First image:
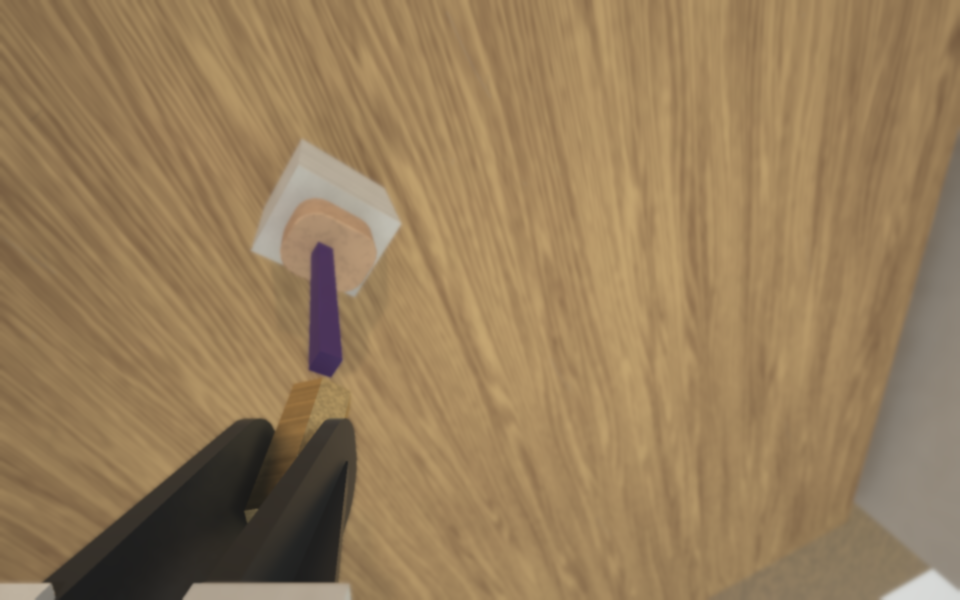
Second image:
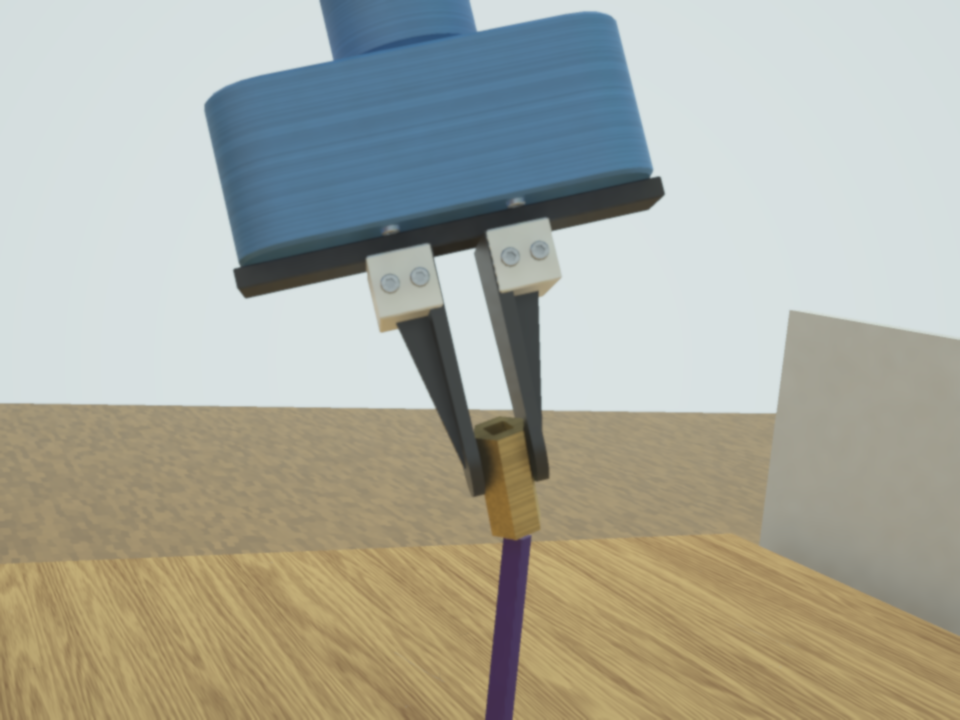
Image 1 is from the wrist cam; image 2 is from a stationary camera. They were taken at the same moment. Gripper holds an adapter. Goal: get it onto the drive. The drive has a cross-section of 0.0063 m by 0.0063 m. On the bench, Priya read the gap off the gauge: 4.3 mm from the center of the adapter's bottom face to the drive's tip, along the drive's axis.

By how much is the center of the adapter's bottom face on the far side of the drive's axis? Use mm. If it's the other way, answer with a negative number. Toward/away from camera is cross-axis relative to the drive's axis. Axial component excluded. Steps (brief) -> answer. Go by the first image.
The first image: leading end at [322, 396], drive at [325, 364]
The second image: leading end at [516, 526], drive at [517, 535]
Let g be the gap along the axis, d the offset away from the first image's camera, and s the offset to the right in the first image
s ≈ -0.9 mm
In the first image it looks 7.7 mm out along the axis: 0.58 g + 0.81 d = 7.7
In the second image it looks 2.4 mm out along the axis: 0.97 g - 0.26 d + 0.02 s = 2.4
Solving: g = 4.2 mm, d = 6.5 mm
So: 6.5

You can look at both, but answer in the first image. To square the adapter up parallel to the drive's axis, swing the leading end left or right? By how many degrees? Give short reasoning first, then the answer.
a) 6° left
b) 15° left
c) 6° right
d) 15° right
Leading end at [322, 396]
10 mm back along its center line: [311, 431]
If it were straight, that would be at [323, 424]
The difference has a component of 12.1 px left
At about 4.62 px/mm, that's 12.1 / 4.62 = 2.6 mm
Its rear end leans asin(2.6 / 10) = 15° that way, so its leading end points right
So: b

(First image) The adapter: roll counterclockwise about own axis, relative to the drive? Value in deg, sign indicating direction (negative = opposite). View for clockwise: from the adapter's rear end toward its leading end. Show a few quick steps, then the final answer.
Across its leading end, its midline runs from [296, 401] to [349, 391]
Matched to the drive, that would run from [310, 410] to [336, 381]
So it's rolled about 35° clockwise
So: -35

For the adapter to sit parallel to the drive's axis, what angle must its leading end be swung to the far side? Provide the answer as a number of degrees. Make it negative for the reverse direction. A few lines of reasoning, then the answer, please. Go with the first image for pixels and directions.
Leading end at [322, 396]
10 mm back along its center line: [311, 431]
If it were straight, that would be at [323, 424]
The difference has a component of 7.9 px to the far side
At about 3.28 px/mm, that's 7.9 / 3.28 = 2.4 mm
Its rear end leans asin(2.4 / 10) = 14° that way, so its leading end points to the near side
So: 14
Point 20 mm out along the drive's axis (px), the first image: [327, 419]
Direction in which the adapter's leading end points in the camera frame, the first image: [0.00, -0.66, 0.75]
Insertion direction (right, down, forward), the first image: [-0.30, -0.47, 0.83]
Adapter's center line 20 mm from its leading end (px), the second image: [505, 463]
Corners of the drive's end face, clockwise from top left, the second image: [502, 535], [512, 530], [532, 535], [522, 539]
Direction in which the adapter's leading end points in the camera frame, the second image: [0.17, 0.92, 0.36]
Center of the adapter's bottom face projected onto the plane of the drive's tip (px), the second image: [515, 541]
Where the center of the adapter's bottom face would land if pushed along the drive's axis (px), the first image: [322, 385]
